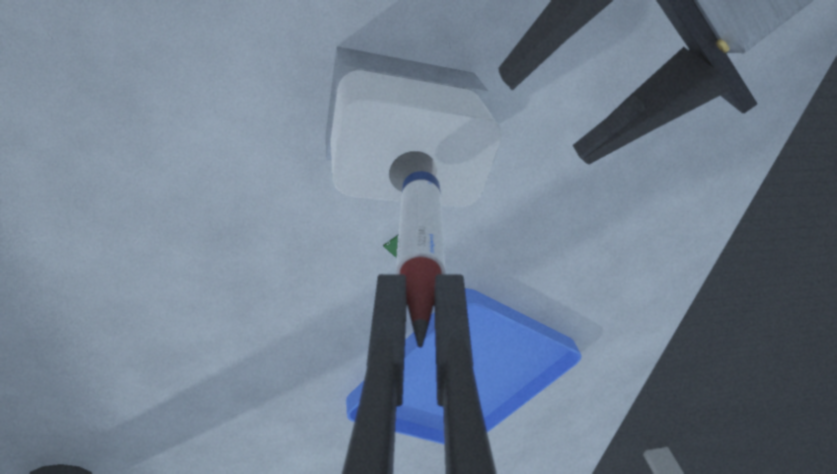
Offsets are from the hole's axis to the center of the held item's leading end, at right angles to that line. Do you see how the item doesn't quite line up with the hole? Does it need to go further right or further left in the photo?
It needs to go further left.
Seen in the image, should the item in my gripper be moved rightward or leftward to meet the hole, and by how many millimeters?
Leftward, 2 mm
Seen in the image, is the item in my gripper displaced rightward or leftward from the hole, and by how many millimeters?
Rightward, 2 mm
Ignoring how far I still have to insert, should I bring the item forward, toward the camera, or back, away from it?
I should bring it forward.
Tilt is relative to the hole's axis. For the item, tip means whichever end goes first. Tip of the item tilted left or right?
Right
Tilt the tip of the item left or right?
Left
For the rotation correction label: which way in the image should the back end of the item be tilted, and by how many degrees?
Right, 9°
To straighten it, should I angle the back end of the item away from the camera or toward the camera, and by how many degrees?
Away from the camera, 6 degrees
